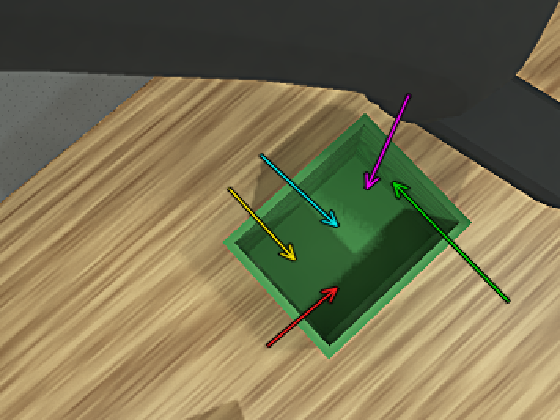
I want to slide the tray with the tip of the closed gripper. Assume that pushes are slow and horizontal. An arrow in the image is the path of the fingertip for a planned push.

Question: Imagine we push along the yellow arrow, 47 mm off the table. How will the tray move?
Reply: It slides, and turns counterclockwise by about 30° (seen from above).
